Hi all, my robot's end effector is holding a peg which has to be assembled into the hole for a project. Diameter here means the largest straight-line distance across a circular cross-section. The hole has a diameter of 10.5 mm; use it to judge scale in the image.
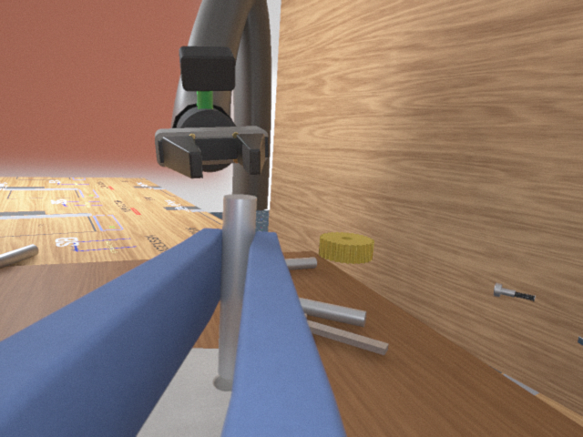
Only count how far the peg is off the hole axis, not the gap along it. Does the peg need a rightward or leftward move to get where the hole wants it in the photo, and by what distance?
Leftward, 1 mm
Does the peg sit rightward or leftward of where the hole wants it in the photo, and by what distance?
Rightward, 1 mm
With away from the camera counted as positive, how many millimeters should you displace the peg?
4 mm
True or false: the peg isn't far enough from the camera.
True
